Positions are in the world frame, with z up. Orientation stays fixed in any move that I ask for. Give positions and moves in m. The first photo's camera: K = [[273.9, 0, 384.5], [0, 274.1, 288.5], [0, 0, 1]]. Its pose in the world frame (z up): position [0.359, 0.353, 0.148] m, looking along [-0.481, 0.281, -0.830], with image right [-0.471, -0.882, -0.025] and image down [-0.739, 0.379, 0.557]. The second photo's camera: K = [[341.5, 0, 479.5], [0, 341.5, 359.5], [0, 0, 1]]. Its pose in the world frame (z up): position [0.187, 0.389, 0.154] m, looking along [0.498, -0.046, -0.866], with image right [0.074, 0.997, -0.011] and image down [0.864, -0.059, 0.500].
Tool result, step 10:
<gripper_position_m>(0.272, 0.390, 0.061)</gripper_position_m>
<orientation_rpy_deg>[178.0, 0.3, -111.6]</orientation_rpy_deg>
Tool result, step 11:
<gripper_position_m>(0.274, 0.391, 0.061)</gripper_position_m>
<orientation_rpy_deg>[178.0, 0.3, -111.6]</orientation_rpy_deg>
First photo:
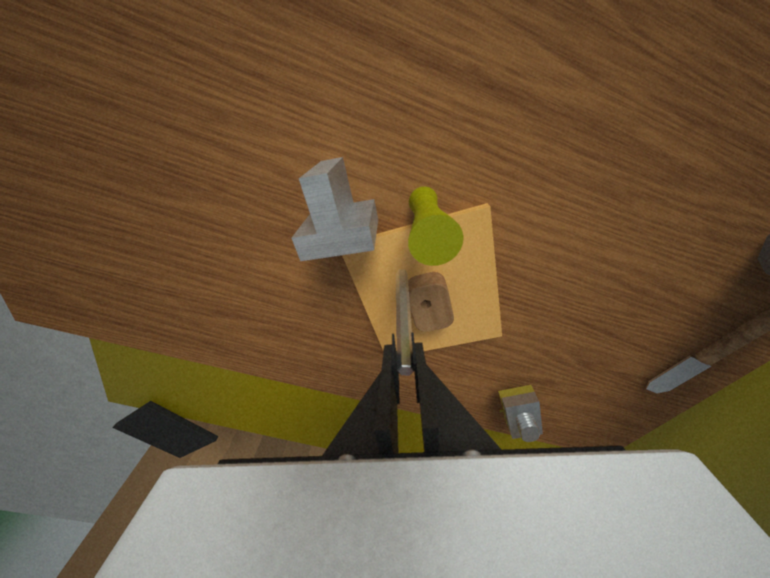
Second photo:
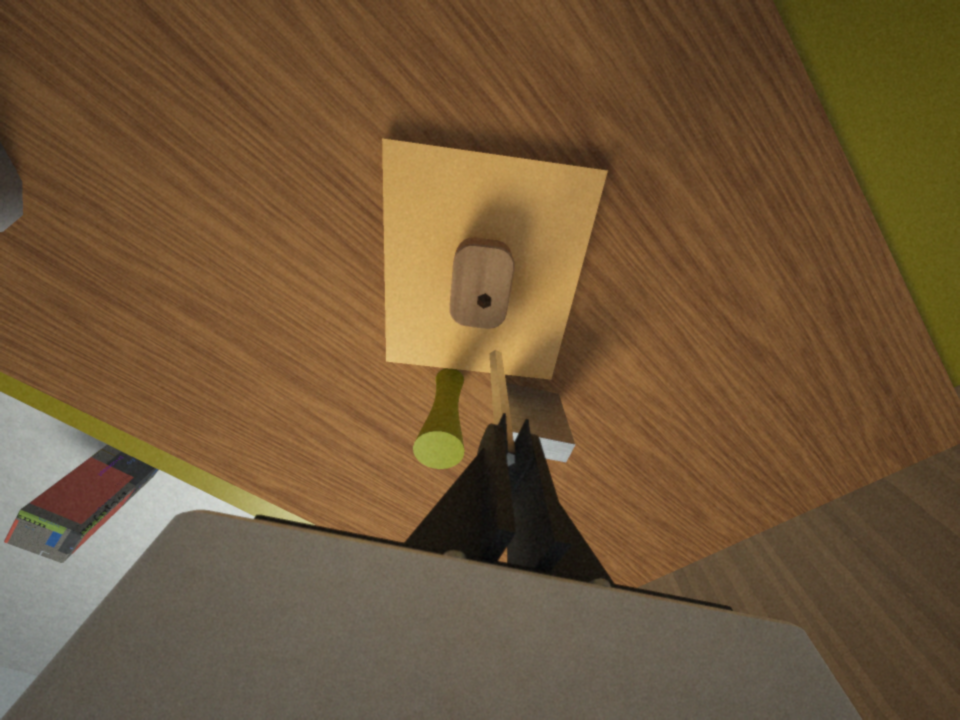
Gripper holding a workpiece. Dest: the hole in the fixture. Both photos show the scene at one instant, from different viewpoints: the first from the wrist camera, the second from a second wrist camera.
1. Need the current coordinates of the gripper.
(0.274, 0.391, 0.061)
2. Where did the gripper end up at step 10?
(0.272, 0.390, 0.061)
